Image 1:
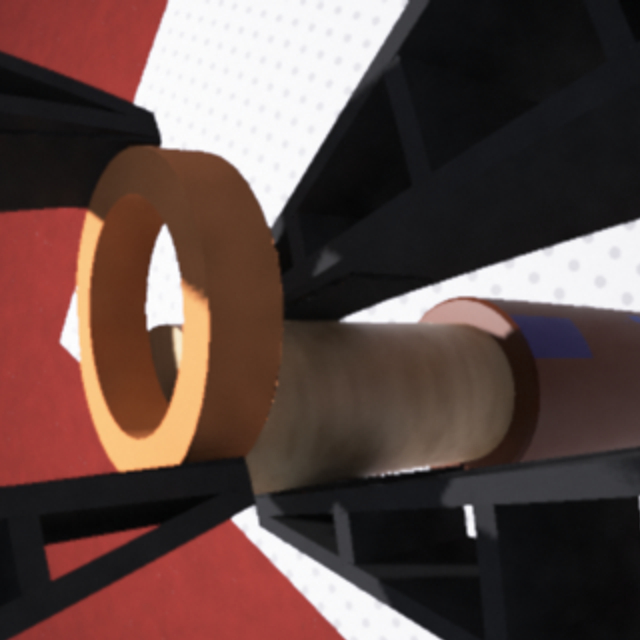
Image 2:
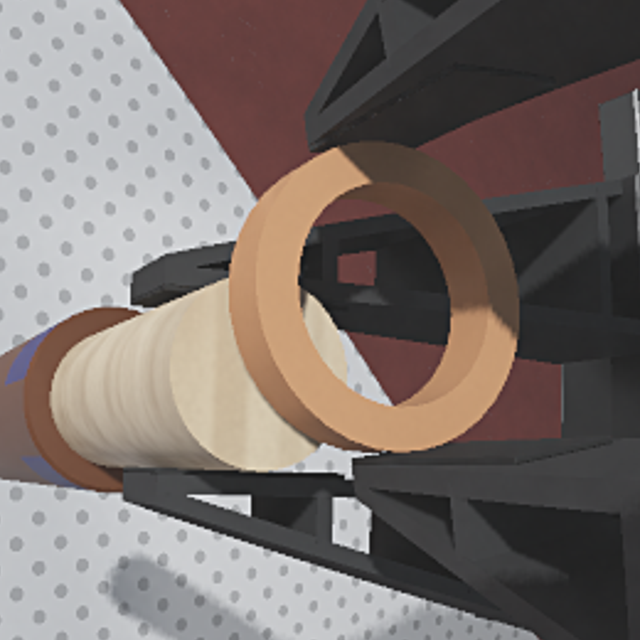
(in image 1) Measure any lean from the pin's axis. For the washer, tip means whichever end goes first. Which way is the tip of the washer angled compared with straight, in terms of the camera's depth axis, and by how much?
Toward the camera, 2°
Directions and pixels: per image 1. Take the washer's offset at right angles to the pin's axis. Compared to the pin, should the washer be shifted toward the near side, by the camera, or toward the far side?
Toward the far side, 9.0 mm.
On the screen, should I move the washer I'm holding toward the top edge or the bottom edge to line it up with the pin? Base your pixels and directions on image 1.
bottom
